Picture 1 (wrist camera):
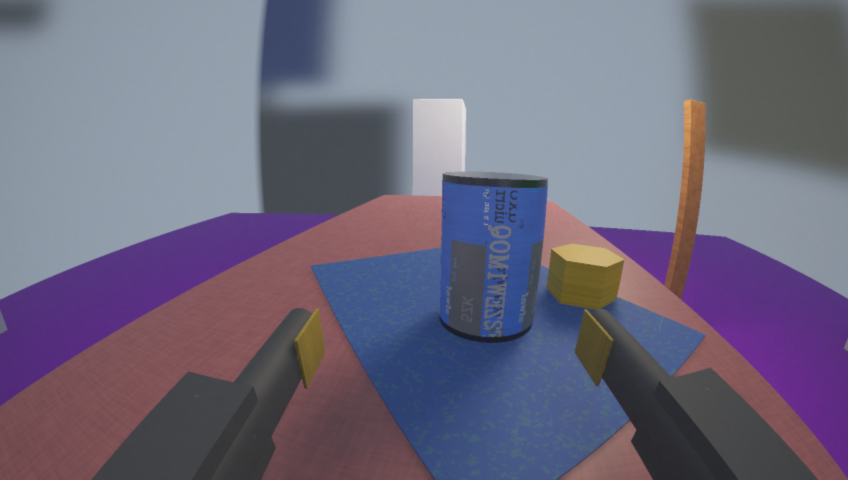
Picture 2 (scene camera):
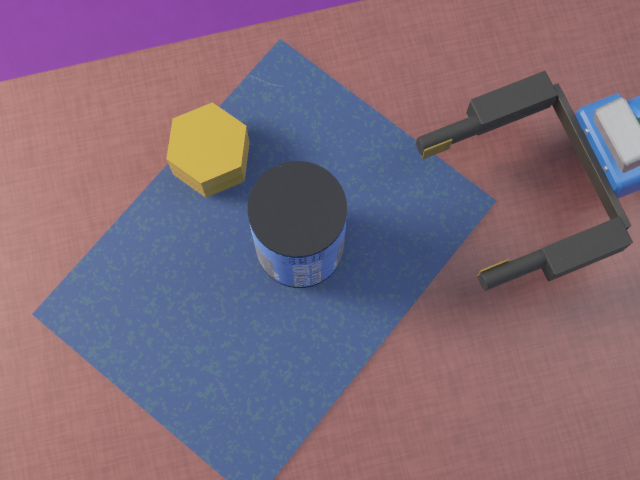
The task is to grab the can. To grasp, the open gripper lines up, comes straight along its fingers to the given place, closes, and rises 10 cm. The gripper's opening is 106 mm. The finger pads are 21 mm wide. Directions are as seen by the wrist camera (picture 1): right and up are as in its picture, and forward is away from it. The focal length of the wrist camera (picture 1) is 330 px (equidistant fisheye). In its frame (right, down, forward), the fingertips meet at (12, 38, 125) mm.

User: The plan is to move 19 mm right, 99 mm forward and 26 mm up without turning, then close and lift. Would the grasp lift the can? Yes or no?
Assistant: No

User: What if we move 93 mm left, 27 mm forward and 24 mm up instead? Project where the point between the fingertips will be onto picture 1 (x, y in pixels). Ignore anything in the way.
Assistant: (263, 266)

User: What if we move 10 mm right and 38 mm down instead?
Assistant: (476, 418)

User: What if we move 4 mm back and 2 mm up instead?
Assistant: (455, 335)

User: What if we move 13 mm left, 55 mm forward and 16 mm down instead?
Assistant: (421, 336)

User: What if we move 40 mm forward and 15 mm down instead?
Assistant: (446, 340)

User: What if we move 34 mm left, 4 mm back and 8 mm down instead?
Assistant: (367, 357)

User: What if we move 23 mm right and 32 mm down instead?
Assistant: (507, 404)

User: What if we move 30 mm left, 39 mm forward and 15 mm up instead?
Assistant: (388, 284)
